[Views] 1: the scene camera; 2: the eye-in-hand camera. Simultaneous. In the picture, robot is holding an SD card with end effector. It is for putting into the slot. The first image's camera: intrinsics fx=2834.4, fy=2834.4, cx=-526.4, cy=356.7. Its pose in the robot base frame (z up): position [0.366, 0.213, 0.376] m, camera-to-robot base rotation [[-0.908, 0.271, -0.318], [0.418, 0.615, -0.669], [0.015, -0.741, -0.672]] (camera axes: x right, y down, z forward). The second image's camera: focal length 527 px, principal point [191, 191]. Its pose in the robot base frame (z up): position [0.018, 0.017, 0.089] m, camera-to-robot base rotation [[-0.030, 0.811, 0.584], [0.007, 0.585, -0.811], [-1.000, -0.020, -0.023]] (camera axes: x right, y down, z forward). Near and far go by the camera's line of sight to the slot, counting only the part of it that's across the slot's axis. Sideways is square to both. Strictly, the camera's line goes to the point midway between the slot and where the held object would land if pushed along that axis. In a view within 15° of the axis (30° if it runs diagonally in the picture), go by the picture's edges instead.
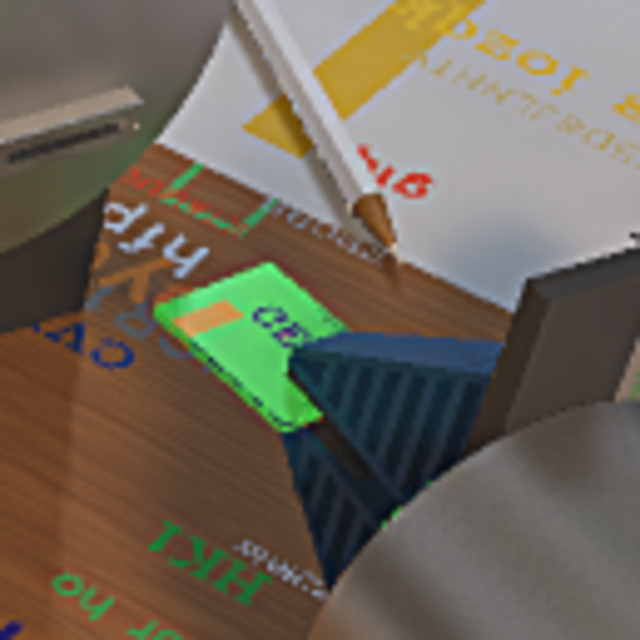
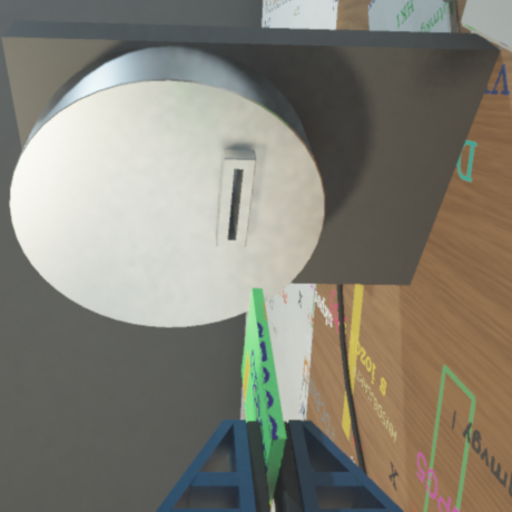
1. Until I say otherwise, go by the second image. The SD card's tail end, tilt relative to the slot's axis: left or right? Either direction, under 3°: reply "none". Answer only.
none
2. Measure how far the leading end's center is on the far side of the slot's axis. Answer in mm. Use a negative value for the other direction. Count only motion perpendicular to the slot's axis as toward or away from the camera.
0
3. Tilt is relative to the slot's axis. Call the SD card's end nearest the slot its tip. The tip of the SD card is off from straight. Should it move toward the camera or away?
toward
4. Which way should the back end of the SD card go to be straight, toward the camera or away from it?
Away from the camera, by 4°.
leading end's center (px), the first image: [211, 288]
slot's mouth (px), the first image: [67, 141]
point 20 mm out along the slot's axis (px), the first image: [132, 208]
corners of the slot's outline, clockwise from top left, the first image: [8, 153], [126, 118], [124, 130], [6, 165]
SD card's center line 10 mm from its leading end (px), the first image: [251, 323]
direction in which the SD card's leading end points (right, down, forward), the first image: [-0.48, -0.58, 0.66]
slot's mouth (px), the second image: [235, 206]
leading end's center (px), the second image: [251, 330]
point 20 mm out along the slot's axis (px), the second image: [241, 256]
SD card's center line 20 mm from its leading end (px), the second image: [261, 416]
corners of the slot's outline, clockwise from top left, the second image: [234, 168], [243, 168], [236, 240], [227, 240]
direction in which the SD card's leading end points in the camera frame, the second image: [0.01, -0.53, 0.85]
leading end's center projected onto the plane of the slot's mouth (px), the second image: [235, 206]
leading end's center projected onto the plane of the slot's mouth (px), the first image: [67, 142]
